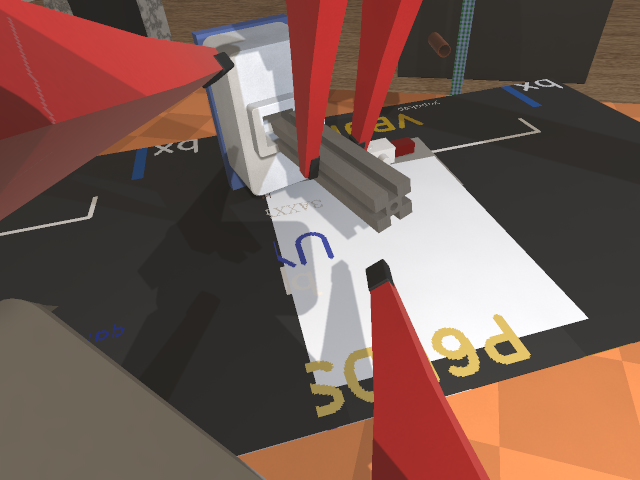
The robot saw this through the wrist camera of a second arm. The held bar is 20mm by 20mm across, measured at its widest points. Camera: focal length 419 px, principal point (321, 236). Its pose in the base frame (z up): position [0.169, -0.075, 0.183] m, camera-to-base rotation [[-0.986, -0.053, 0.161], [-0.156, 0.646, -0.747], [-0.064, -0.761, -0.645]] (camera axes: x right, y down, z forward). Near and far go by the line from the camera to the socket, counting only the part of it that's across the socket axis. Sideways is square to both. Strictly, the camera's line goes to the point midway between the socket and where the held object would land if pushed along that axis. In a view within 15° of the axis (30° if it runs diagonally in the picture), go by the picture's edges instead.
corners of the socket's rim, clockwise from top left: (262, 116), (292, 107), (296, 138), (267, 147)
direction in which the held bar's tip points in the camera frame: [-0.53, -0.52, 0.67]
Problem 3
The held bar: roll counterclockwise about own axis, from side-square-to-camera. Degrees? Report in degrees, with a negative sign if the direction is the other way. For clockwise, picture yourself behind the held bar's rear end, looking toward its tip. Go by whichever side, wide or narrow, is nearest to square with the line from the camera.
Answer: -33
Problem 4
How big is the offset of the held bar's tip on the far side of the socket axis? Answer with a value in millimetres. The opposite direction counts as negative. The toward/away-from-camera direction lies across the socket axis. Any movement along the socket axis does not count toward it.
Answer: -1.8
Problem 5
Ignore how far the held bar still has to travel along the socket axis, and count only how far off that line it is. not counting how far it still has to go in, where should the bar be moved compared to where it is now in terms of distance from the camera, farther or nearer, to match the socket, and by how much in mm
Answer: farther, 1.8 mm
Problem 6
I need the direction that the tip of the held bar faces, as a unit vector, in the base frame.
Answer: [0.66, -0.75, 0.00]
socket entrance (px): (279, 127)
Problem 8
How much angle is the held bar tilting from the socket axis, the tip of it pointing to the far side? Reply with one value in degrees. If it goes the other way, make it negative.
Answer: -1
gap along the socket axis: 12.2 mm
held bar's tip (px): (289, 129)
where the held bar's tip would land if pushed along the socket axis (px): (280, 122)
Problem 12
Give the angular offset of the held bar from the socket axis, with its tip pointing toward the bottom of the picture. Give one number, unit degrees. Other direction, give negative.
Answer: 2
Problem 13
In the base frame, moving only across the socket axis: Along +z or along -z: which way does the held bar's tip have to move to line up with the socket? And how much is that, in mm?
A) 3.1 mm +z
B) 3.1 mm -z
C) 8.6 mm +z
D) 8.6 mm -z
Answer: B
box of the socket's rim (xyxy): [262, 107, 296, 147]
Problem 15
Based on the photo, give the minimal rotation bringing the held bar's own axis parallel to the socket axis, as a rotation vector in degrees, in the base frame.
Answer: [0, 0, -2]
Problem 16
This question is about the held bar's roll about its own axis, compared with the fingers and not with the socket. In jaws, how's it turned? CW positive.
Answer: -9°
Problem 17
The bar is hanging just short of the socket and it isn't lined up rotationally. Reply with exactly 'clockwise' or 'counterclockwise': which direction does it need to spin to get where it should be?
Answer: clockwise
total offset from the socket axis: 3.3 mm
